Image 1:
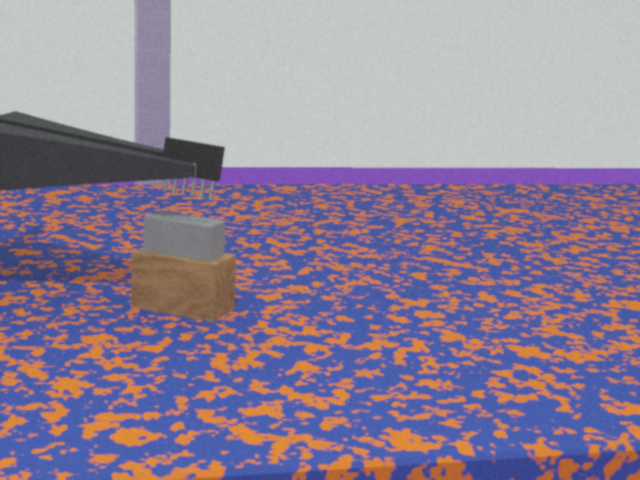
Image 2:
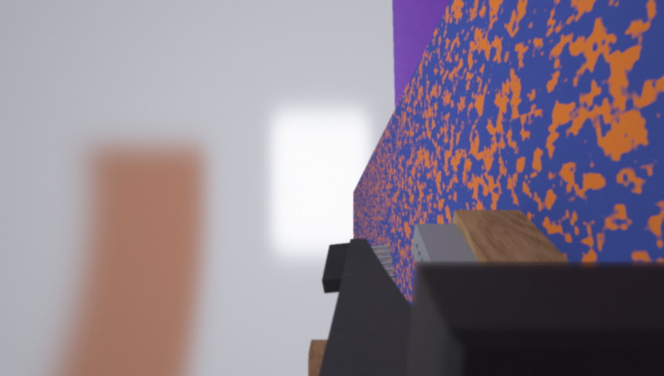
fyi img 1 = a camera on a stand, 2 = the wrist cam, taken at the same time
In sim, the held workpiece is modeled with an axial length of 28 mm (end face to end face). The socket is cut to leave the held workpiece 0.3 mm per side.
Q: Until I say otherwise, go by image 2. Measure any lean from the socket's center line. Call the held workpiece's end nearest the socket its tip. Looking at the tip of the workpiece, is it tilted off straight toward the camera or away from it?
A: Toward

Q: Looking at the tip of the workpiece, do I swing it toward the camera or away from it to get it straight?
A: Away

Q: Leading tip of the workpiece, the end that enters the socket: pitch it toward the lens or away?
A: Away

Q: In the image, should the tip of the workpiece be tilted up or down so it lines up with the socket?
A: down

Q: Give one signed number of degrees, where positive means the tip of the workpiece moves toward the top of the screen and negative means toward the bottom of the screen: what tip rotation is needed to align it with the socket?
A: -6

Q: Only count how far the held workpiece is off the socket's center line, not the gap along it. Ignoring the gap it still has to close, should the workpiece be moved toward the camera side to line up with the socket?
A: Yes

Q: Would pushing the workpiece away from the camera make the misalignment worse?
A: Yes

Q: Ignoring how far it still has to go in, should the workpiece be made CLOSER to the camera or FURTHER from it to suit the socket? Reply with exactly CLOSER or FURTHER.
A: CLOSER

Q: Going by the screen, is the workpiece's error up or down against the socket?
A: The error is up on the screen.

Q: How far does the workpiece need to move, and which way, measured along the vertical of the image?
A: 2.0 mm toward the bottom
